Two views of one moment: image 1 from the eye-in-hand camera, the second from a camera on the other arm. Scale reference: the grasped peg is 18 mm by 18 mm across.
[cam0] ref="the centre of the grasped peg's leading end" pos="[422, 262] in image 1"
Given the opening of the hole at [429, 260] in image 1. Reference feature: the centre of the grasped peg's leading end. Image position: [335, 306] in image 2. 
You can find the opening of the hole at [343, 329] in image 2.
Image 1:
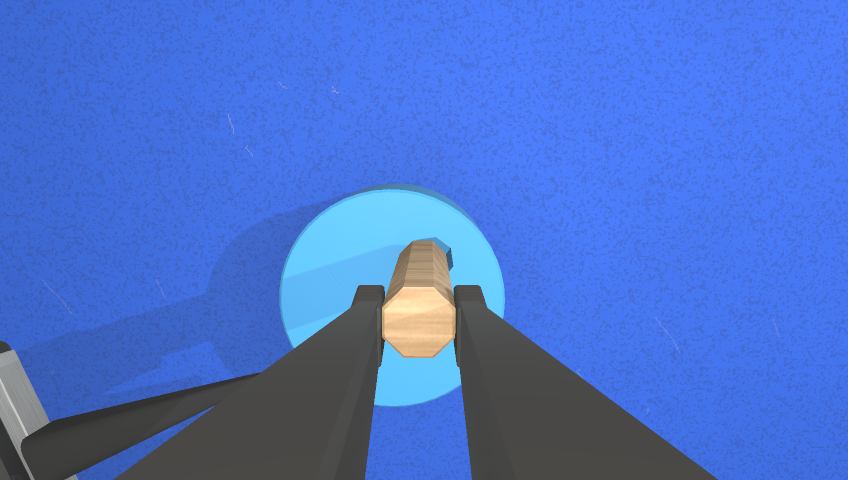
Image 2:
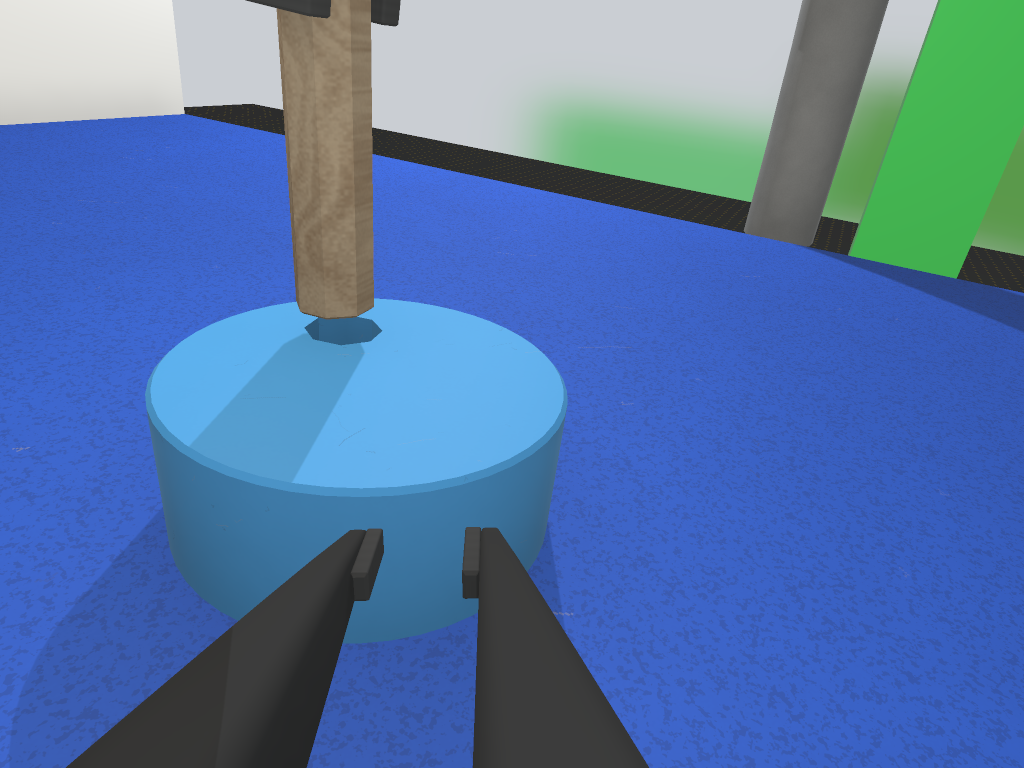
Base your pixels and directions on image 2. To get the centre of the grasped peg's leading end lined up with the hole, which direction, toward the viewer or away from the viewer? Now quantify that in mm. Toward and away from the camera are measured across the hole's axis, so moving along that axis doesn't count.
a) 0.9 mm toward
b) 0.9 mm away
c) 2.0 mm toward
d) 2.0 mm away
d
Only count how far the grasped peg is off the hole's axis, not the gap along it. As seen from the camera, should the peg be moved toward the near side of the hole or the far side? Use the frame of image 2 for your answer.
far
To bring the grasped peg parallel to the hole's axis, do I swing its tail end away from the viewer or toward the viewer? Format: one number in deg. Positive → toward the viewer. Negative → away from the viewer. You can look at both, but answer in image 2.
1
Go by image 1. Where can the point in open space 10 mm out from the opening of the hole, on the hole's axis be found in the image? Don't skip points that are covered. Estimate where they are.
[429, 265]
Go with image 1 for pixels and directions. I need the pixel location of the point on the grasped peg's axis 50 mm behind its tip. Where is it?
[420, 295]
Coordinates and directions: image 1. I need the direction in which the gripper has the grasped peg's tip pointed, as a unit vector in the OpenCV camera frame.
[0.02, -0.15, 0.99]
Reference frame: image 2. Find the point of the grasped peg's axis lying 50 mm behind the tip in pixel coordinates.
[326, 91]
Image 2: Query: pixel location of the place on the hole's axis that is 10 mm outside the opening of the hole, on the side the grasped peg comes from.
[343, 293]
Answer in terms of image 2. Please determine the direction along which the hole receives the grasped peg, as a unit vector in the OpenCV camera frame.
[-0.11, 0.88, 0.47]
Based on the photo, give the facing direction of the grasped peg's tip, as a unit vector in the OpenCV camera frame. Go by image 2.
[-0.09, 0.88, 0.47]
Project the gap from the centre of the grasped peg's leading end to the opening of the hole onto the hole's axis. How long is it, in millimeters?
7.1 mm
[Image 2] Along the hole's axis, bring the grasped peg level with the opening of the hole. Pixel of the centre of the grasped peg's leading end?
[335, 332]
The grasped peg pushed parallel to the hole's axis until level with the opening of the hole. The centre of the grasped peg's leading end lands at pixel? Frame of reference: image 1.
[422, 259]
